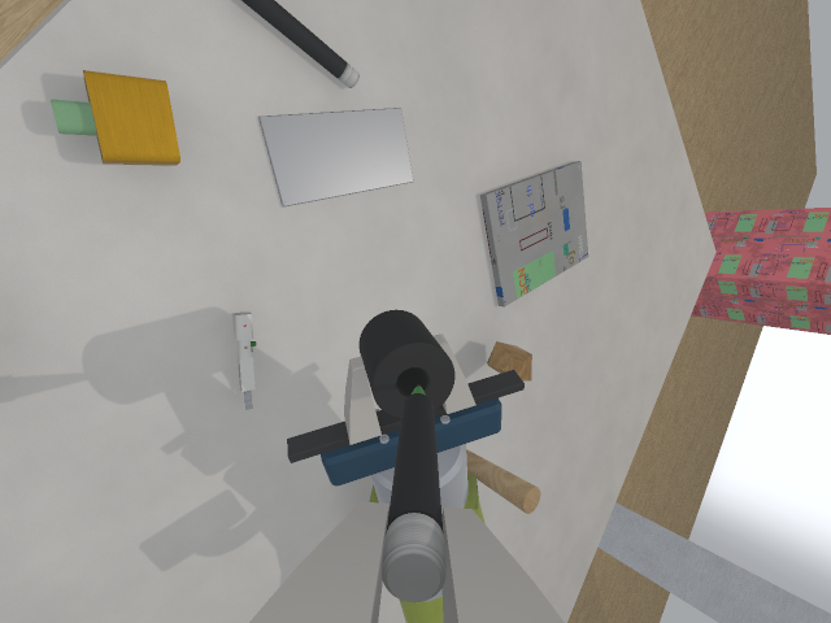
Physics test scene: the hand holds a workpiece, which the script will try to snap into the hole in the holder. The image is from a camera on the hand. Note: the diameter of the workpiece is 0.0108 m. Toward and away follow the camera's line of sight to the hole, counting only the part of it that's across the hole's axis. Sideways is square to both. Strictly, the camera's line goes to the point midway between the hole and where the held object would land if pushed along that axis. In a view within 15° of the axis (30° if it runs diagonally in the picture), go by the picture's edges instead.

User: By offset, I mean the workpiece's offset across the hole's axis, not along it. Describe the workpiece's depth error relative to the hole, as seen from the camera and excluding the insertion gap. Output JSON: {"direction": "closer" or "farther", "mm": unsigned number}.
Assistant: {"direction": "farther", "mm": 1.1}
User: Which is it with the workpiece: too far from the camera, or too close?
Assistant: Too far from the camera, 1.1 mm.
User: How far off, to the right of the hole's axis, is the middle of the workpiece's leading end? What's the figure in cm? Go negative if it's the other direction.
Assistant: 0.18
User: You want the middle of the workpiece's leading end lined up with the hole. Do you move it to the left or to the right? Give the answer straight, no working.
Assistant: left
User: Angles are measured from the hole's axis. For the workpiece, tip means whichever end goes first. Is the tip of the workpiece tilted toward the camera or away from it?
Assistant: away
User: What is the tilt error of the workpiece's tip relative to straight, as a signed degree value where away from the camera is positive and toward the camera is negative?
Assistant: +17°
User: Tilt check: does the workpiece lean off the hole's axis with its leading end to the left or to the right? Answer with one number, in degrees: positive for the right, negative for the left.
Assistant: 9
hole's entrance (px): [412, 383]
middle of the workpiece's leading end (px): [418, 385]
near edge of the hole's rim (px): [406, 370]
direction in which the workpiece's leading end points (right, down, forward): [0.02, -0.13, 0.99]
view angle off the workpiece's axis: 18°
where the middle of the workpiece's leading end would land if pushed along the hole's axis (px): [417, 383]
